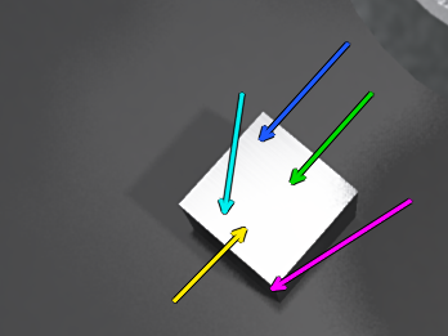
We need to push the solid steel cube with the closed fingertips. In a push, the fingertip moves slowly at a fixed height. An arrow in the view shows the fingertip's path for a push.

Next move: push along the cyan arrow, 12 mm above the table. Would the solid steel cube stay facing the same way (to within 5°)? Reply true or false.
false
